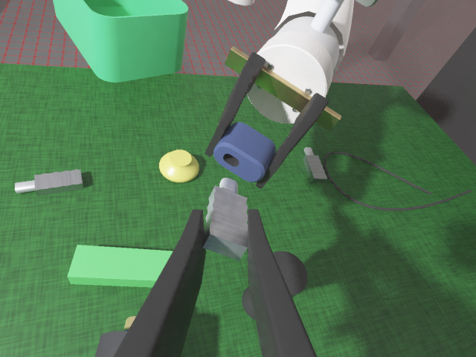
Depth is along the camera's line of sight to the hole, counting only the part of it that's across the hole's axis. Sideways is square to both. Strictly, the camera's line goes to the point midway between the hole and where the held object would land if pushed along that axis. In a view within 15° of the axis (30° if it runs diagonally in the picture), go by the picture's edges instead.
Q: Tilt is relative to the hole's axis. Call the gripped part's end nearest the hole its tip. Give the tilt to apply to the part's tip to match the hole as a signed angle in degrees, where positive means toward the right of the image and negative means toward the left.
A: +13°

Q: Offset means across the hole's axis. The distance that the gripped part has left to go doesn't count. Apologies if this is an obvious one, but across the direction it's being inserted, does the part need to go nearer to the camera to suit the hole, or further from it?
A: nearer

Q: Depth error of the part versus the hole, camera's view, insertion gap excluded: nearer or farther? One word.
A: farther

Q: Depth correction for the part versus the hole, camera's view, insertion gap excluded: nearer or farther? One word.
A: nearer

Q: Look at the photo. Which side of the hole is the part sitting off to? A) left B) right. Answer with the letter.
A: B

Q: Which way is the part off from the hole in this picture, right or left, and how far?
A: Right, 5.7 mm

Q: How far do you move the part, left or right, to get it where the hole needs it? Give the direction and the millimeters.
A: 5.7 mm left

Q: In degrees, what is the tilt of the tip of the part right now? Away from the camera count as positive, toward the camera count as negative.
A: +22°

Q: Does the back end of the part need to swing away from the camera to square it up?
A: Yes

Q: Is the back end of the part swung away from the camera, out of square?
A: No

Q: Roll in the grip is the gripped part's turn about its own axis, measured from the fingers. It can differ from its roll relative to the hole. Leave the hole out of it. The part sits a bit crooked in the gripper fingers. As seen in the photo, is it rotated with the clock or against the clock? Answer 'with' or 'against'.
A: with

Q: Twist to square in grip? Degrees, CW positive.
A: -25°
